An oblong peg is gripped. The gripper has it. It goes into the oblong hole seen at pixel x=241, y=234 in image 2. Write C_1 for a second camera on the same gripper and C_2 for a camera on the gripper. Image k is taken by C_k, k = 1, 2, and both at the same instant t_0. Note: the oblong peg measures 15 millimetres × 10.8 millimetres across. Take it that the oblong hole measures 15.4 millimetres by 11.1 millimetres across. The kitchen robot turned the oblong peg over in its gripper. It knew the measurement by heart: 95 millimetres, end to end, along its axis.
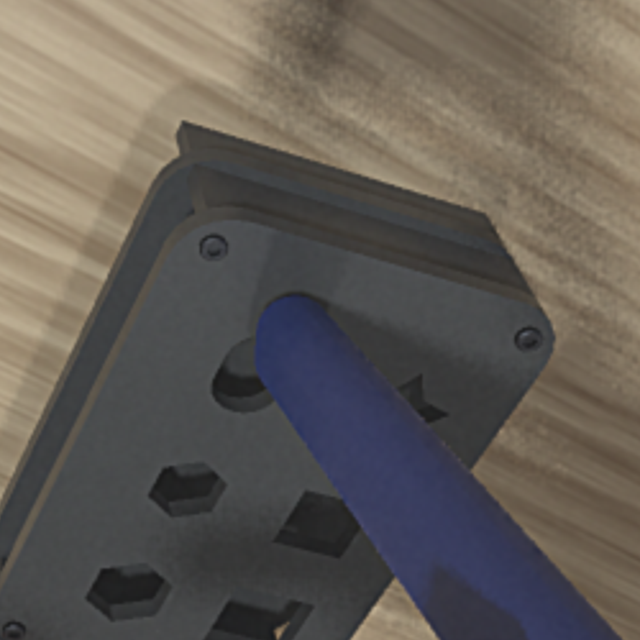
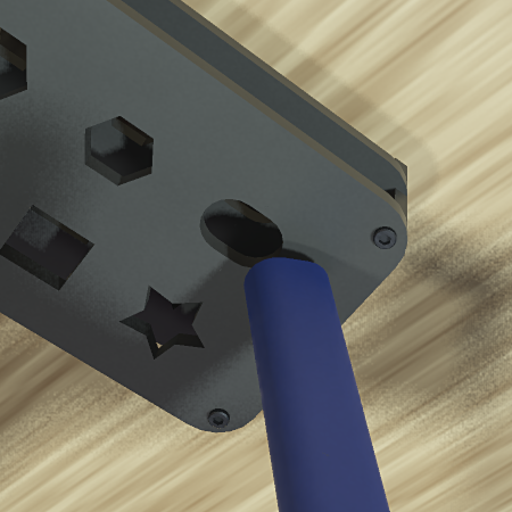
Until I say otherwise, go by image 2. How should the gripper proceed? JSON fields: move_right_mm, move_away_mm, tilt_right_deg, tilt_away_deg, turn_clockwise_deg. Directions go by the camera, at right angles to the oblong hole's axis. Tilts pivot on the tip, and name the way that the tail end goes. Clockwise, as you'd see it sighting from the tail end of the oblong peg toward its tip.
{"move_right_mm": -9.6, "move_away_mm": -4.3, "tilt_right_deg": -16, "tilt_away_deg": -5, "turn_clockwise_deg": 19}
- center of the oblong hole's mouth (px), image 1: (253, 375)
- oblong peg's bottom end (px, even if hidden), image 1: (290, 342)
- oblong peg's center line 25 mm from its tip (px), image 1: (347, 415)
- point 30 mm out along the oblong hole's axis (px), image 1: (292, 517)
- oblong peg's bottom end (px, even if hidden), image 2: (286, 281)
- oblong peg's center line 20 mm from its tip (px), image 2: (303, 363)
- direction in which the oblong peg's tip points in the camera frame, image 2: [-0.23, -0.57, 0.79]
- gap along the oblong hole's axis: 4.8 mm
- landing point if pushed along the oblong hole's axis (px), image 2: (289, 267)
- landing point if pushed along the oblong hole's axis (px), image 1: (284, 323)

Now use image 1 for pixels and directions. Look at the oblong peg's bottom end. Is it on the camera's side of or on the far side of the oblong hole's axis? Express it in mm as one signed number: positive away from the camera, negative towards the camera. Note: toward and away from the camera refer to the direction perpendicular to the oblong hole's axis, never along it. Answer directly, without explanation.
-8.2
